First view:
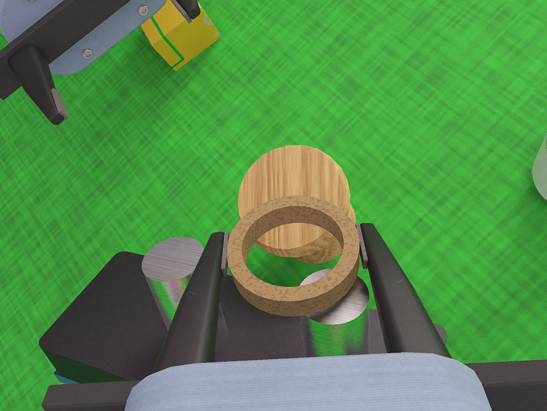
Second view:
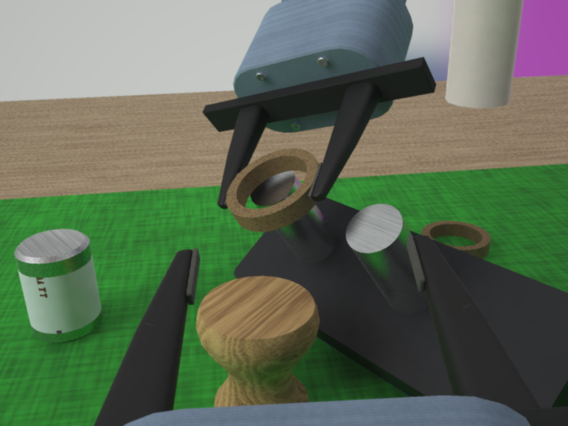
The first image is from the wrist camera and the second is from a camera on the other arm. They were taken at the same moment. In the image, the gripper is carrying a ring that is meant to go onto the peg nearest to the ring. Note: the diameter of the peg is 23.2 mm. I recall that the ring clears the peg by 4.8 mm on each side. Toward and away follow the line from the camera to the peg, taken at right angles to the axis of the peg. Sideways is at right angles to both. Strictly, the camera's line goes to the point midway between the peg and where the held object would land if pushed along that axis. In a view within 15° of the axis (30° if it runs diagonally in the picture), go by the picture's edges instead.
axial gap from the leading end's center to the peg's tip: 6 mm
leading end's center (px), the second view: [279, 196]
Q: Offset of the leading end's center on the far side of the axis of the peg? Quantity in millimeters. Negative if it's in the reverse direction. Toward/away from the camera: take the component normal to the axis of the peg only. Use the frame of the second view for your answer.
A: -16
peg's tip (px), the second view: [272, 185]
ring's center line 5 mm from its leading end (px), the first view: [293, 250]
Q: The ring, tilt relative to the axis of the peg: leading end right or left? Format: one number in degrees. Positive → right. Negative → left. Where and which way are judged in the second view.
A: -6
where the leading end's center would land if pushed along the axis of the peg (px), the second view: [285, 204]
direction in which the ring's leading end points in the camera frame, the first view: [0.13, 0.68, 0.72]
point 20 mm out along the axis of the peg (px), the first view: [329, 249]
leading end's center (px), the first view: [294, 260]
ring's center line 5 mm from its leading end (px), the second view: [274, 187]
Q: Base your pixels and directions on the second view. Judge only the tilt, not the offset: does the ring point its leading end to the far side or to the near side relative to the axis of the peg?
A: near side
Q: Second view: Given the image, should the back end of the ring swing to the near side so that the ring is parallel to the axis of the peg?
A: yes
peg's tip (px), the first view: [332, 294]
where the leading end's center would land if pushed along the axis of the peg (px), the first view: [296, 272]
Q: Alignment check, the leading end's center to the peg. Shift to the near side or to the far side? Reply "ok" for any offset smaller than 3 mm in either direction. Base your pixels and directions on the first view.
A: near side
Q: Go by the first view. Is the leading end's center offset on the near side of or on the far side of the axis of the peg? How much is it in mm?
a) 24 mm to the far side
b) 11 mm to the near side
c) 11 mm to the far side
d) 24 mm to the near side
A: c
